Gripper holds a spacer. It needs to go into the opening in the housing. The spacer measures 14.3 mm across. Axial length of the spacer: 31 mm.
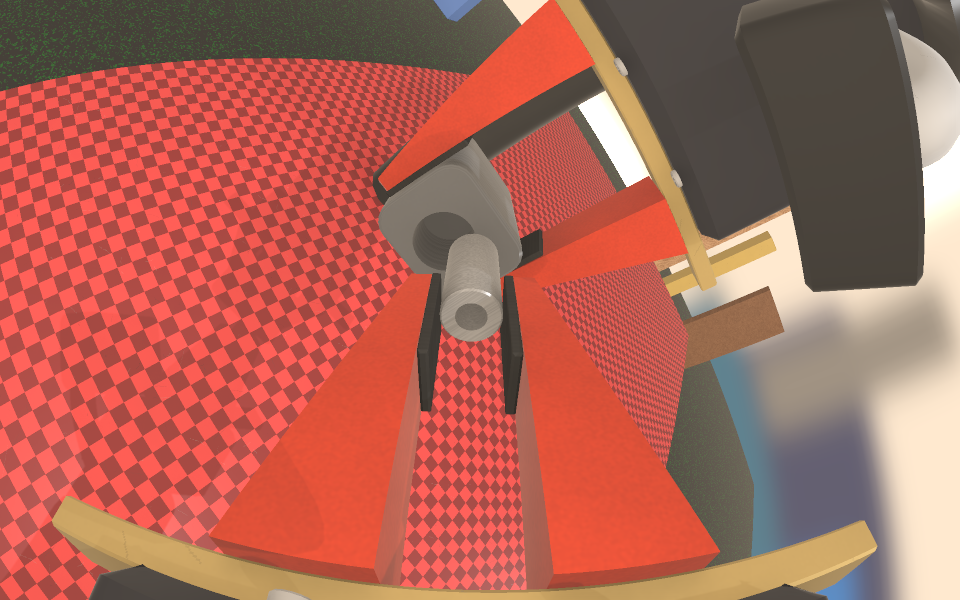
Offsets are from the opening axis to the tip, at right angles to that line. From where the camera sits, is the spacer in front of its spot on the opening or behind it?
behind
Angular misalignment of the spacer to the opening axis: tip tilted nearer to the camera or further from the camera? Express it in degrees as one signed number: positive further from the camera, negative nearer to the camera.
0
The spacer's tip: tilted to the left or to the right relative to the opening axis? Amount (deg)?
0°
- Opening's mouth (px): (444, 242)
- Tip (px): (473, 256)
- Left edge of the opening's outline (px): (412, 238)
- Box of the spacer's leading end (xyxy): [448, 233, 498, 278]
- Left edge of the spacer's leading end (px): (448, 254)
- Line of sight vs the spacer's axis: 25°
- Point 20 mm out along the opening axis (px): (438, 275)
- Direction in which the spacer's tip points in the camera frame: [0.01, -0.52, 0.86]
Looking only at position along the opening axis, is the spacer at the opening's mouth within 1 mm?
Yes
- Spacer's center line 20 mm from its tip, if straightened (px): (472, 291)
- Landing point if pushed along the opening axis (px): (473, 256)
